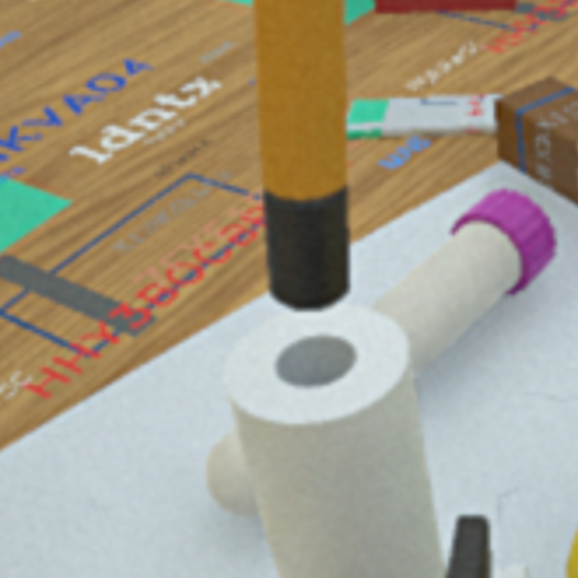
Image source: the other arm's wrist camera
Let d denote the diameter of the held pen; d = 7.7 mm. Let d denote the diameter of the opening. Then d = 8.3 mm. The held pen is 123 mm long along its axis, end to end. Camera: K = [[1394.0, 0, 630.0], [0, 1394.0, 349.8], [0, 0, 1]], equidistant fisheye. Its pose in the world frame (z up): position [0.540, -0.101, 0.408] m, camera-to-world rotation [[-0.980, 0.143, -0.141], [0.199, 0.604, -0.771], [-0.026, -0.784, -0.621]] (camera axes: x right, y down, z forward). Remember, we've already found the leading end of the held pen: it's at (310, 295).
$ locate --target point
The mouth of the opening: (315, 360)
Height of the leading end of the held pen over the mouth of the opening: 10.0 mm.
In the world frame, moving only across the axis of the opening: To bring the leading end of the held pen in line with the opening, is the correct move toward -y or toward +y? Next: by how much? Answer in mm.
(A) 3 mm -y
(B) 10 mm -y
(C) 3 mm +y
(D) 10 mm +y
A
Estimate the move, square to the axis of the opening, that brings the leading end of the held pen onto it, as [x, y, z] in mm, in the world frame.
[1.1, -3.2, 0.0]
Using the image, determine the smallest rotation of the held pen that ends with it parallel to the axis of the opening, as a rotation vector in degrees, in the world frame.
[-2, 7, 0]
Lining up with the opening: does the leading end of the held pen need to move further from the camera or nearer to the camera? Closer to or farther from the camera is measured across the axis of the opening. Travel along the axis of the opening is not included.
Further
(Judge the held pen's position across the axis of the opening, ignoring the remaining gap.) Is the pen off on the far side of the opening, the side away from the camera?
No
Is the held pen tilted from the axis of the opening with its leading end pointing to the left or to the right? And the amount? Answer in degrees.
7° left
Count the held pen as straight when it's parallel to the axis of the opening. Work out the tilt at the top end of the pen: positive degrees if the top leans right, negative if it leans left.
+7°
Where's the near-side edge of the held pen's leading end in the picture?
(313, 312)
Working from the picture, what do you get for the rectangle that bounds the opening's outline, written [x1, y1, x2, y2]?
[274, 335, 357, 387]
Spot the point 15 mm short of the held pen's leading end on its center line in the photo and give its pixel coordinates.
(303, 150)
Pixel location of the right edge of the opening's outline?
(356, 352)
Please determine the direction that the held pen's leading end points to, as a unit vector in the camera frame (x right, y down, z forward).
[-0.08, 0.82, 0.57]
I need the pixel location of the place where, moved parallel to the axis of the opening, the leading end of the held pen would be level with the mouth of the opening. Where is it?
(327, 379)
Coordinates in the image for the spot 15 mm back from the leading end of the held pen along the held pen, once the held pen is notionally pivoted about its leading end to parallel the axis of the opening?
(283, 155)
